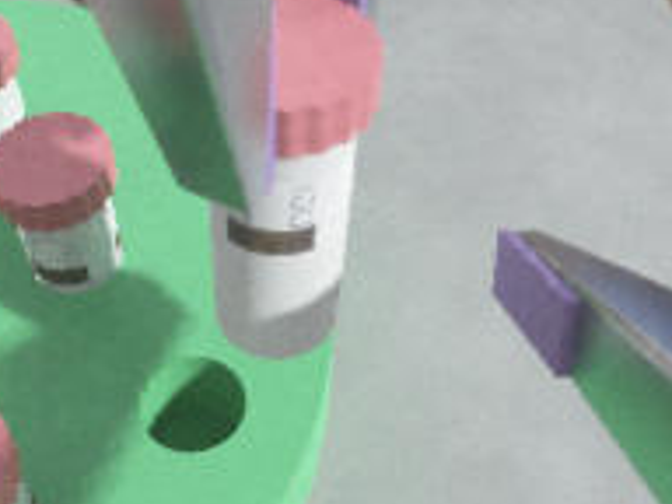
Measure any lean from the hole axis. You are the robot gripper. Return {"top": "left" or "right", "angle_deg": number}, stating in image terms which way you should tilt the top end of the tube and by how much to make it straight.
{"top": "left", "angle_deg": 1.9}
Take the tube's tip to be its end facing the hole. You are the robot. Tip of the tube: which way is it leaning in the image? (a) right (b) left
b
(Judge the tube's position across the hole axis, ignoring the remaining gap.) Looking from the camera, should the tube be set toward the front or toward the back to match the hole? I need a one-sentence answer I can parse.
It should be set toward the front.
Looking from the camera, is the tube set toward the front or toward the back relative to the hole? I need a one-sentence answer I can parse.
It is set toward the back.
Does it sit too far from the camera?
Yes.
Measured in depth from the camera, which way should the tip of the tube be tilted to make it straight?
Away from the camera
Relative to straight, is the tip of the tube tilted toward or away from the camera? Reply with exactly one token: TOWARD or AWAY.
TOWARD
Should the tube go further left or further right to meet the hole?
left
